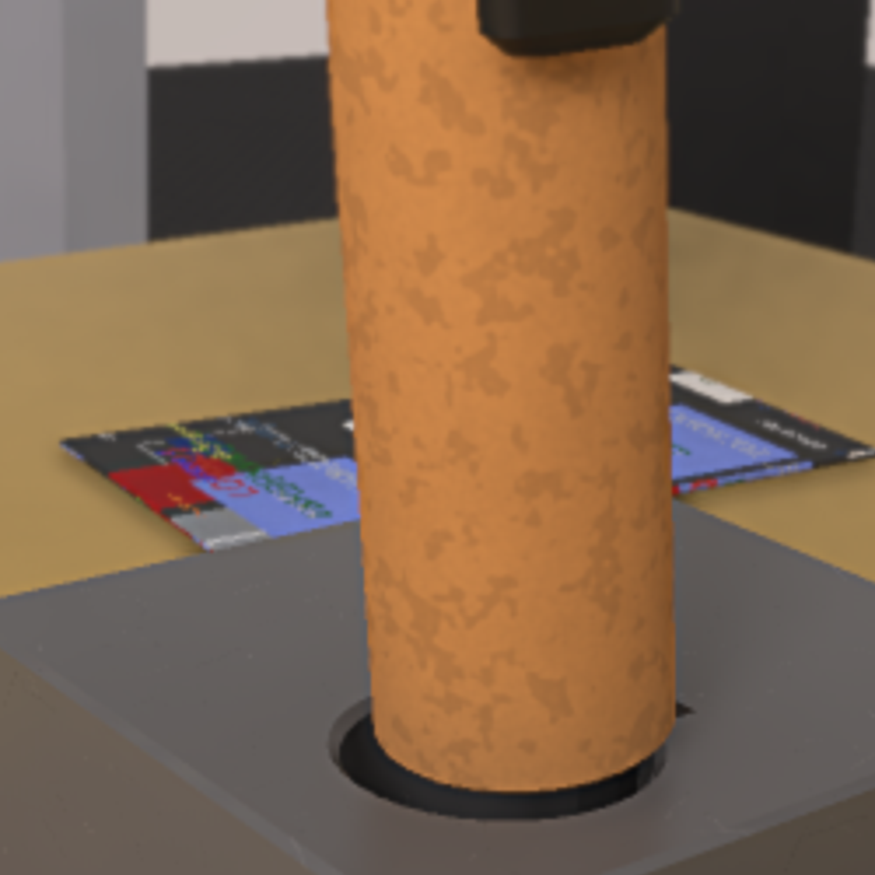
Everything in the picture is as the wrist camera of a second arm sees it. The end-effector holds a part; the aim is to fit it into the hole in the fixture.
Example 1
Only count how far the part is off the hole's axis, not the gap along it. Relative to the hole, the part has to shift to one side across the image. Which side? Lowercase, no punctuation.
left
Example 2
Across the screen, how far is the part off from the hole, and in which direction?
2.3 mm to the right
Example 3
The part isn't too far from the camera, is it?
Yes, it is.
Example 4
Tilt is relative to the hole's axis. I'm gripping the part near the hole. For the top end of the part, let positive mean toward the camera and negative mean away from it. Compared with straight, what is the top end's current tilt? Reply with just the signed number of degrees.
4.1
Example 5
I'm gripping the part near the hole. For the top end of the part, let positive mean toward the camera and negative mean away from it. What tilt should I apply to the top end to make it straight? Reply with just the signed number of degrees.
-4.1
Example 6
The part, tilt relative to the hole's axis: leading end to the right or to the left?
right
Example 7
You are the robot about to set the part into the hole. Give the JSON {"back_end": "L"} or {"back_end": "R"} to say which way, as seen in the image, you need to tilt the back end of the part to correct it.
{"back_end": "R"}
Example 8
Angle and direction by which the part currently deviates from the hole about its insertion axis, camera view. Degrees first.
12.7° counterclockwise
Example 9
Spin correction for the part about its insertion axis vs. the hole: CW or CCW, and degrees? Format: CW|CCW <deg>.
CW 12.7
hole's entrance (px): (498, 742)
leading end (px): (525, 719)
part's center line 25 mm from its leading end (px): (514, 457)
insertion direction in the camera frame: [-0.05, 0.96, 0.26]
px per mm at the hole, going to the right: 11.4
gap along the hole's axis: 1.8 mm
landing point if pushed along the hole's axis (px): (524, 737)
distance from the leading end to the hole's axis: 2.6 mm
